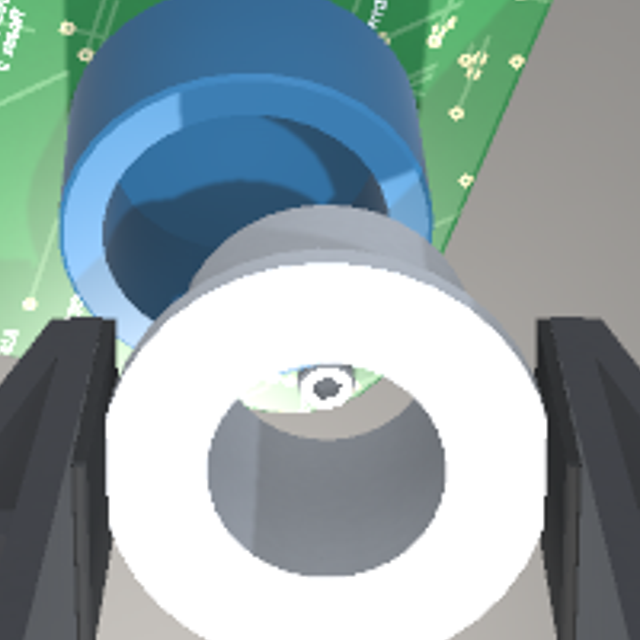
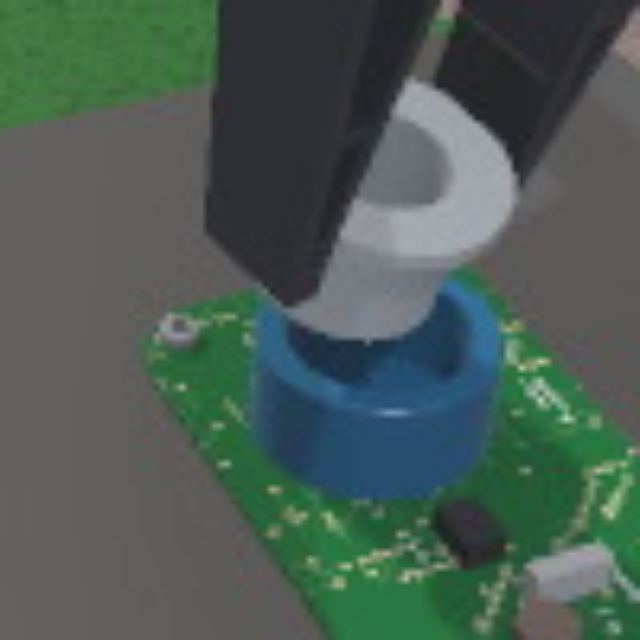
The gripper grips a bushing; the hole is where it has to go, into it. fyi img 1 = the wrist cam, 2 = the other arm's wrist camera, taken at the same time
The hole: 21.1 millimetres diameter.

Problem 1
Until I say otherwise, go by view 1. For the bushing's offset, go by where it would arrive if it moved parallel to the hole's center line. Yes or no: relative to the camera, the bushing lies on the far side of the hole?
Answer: Yes
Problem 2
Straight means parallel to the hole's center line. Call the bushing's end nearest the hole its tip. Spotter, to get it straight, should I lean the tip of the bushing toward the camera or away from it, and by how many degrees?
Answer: Toward the camera, 12.3°
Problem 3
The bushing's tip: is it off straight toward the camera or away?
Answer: Away, by 12.3°.
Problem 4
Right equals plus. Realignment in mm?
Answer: -5.3 mm
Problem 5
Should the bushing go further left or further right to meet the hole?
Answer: left
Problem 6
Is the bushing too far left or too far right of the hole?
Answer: right
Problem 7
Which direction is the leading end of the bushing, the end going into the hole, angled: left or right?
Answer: right
